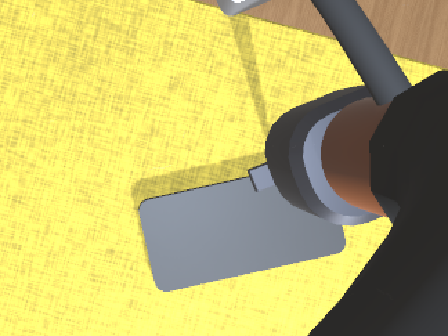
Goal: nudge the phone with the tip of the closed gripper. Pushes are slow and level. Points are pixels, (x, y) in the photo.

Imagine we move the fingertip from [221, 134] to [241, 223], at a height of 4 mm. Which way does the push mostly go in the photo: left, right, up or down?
down

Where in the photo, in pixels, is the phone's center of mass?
[241, 226]

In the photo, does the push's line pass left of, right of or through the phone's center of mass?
Through it

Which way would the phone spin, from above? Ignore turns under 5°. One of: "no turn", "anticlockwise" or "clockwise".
no turn
